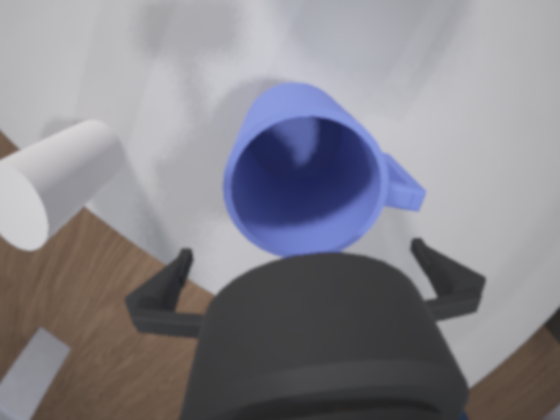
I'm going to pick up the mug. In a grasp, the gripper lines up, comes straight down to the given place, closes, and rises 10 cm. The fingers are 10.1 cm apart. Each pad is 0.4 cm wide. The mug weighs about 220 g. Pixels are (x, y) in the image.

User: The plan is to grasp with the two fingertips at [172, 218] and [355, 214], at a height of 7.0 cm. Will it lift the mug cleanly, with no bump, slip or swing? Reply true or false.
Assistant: false
